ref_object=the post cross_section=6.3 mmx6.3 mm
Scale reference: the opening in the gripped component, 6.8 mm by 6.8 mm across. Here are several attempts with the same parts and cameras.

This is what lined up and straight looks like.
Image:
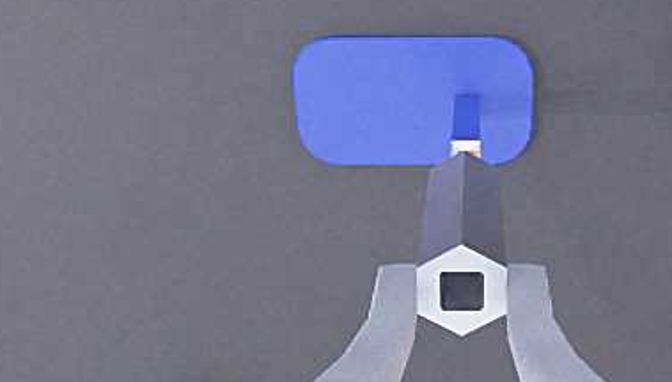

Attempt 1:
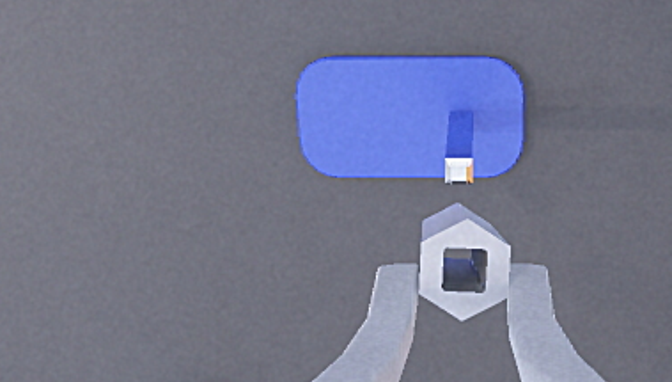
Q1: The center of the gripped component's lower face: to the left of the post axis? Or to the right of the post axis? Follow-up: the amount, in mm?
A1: 0.0 mm

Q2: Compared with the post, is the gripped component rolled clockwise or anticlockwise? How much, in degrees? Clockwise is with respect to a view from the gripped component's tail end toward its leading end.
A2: Clockwise, 4 deg

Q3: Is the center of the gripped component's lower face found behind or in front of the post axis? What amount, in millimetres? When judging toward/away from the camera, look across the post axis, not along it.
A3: Behind, 3.8 mm

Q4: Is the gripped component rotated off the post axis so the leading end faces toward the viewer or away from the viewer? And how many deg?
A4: Away, 19 deg
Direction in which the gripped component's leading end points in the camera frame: [-0.06, -0.13, 0.99]

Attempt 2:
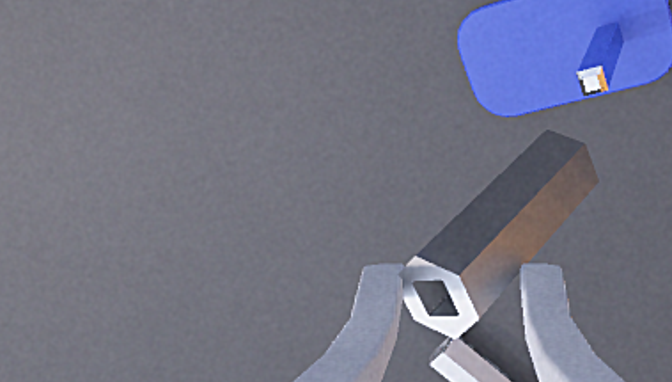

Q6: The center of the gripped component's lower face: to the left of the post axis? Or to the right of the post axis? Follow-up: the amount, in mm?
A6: Right, 0.5 mm

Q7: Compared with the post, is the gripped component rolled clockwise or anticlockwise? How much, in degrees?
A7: Anticlockwise, 3 deg

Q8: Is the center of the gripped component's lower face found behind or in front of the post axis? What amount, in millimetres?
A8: In front, 3.2 mm

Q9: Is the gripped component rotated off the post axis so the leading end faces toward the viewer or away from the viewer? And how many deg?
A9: Toward, 12 deg
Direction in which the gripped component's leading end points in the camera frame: [0.51, -0.55, 0.66]

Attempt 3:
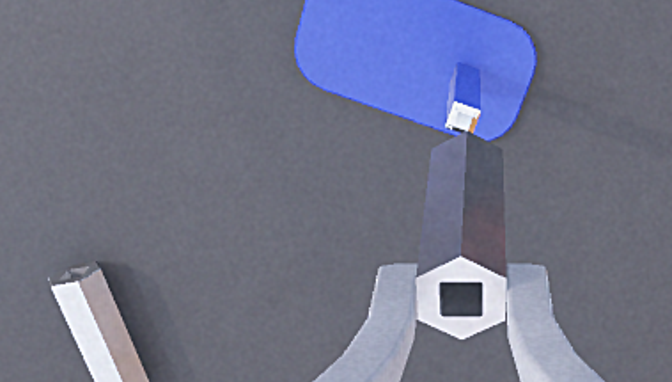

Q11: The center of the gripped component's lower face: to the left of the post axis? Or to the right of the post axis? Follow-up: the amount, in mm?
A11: Right, 1.2 mm

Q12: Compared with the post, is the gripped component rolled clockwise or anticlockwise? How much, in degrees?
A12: Anticlockwise, 20 deg

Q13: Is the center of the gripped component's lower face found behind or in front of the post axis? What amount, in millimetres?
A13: Behind, 0.7 mm

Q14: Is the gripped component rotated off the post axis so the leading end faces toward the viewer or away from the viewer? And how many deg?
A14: Toward, 8 deg
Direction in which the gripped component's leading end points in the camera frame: [0.01, -0.57, 0.82]
